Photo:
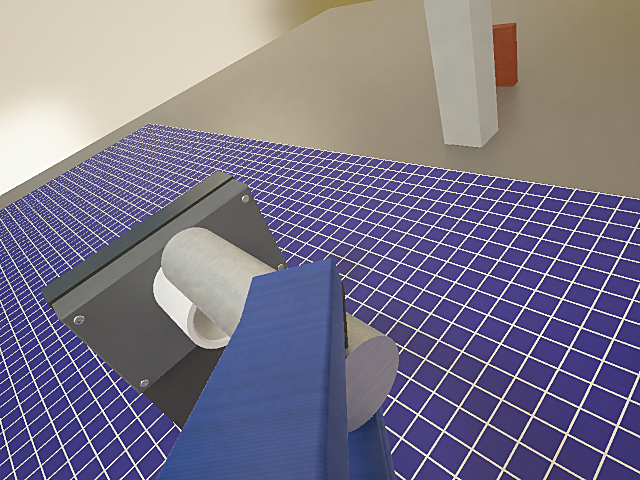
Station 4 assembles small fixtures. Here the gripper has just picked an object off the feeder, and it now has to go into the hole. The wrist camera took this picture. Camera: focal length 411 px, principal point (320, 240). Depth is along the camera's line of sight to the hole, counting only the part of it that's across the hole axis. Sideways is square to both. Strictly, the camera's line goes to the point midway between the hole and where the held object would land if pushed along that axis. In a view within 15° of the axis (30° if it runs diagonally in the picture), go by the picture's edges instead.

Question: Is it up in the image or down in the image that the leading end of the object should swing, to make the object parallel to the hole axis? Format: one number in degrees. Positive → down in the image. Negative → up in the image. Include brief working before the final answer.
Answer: Leading end at (193, 258)
50 mm back along its center line: (260, 307)
If it were straight, that would be at (259, 307)
The difference has a component of 0.1 px up in the image
At about 3.18 px/mm, that's 0.1 / 3.18 = 0.0 mm
Its tail end leans asin(0.0 / 50) = 0° that way
So: 0
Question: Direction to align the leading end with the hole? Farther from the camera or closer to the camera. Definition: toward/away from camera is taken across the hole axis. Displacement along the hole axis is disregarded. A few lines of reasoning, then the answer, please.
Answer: Leading end at (193, 258), hole at (223, 314)
Gap along the axis ≈ 0.2 mm
Pushed straight in, it lands at (192, 257)
Its miss has a component of 59.6 px closer to the camera
Scale that way ≈ 1.91 px/mm
Offset = 59.6 / 1.91 = 31.2 mm
So: Farther
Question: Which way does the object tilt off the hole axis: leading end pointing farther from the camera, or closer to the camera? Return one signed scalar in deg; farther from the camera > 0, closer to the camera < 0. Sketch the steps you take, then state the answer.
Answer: If it were straight, the object would be seen about 32° from end-on
It's seen about 32° from end-on
Its tail end leans 32 - 32 = 0°
So: 0
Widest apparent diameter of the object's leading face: 65 px
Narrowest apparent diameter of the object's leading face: 55 px
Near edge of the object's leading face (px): (170, 239)
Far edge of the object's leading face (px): (213, 274)
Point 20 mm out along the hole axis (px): (246, 333)
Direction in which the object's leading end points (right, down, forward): [-0.65, -0.29, 0.70]
